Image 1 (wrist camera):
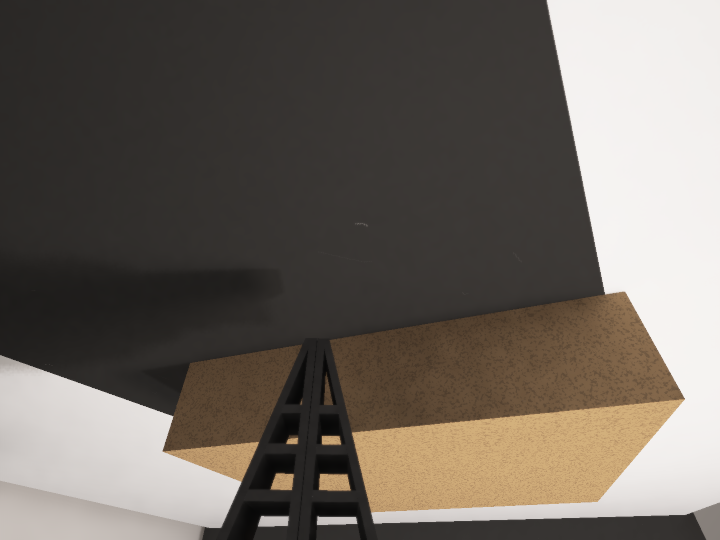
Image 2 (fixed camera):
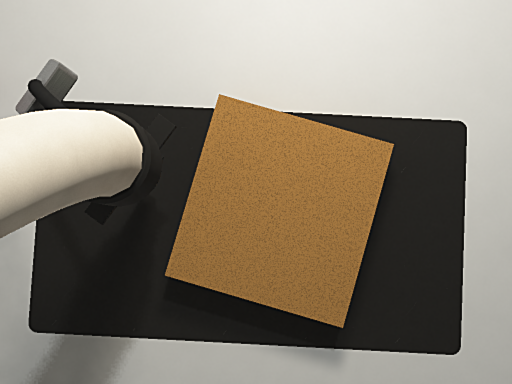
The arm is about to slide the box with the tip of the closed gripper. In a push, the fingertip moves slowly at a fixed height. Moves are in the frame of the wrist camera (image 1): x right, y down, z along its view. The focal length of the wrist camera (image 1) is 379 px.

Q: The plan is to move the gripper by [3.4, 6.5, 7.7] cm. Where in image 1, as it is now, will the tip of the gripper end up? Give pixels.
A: [399, 442]

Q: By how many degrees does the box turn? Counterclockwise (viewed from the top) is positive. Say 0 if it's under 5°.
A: 0
